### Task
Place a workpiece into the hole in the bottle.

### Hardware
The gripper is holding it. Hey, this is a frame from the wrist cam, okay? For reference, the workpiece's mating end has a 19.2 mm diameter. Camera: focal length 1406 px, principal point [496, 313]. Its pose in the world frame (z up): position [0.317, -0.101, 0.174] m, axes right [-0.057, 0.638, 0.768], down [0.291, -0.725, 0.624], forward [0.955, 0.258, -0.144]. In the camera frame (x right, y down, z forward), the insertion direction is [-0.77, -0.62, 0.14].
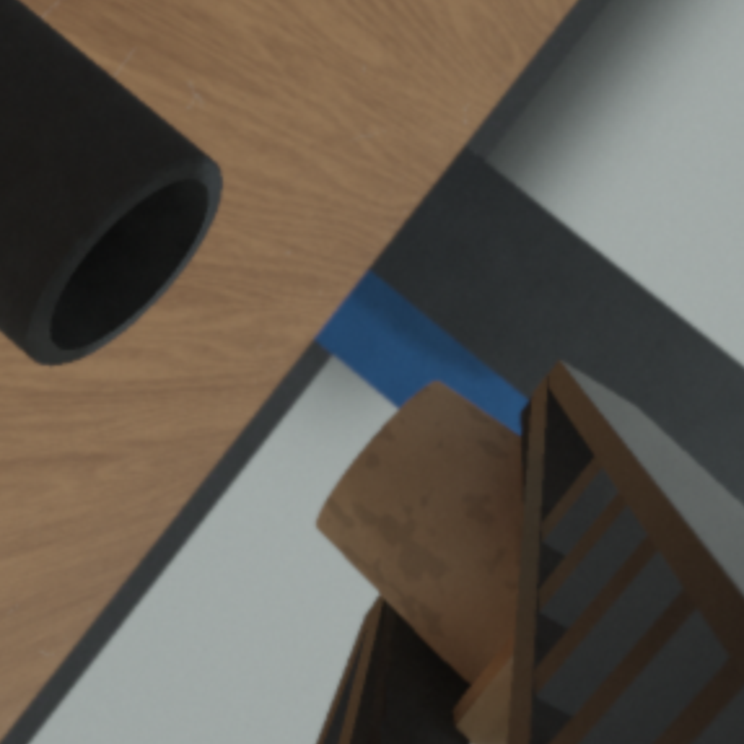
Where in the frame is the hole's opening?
[132, 265]
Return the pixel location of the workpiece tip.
[379, 454]
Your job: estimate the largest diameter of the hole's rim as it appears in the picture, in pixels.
219
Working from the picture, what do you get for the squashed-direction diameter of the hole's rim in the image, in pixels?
79
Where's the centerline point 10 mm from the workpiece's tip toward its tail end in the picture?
[467, 528]
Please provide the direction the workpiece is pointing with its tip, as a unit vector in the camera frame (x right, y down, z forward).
[-0.77, -0.62, 0.16]
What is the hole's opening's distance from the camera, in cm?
13.3 cm
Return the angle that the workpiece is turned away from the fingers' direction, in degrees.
67
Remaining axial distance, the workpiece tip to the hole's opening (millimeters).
28.8 mm
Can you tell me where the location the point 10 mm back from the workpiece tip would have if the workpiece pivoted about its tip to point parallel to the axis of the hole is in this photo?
[467, 528]
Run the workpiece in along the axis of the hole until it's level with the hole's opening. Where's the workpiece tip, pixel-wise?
[138, 251]
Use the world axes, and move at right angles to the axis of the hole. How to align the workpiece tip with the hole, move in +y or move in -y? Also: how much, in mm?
1.2 mm -y
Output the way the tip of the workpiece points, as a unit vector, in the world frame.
[0.02, 0.00, -1.00]
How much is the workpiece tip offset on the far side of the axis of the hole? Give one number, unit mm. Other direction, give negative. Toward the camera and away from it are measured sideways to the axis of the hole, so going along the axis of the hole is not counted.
-1.2
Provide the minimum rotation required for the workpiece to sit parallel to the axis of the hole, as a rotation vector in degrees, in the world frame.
[0, 1, 0]
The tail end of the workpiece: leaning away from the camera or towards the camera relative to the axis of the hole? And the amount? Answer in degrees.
1° towards
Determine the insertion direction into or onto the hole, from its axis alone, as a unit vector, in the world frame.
[0.00, 0.00, -1.00]
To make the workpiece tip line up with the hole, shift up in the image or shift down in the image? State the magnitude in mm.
1.3 mm down
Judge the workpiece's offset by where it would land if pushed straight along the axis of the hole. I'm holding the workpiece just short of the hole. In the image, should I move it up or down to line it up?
down
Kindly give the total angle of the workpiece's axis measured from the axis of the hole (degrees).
1
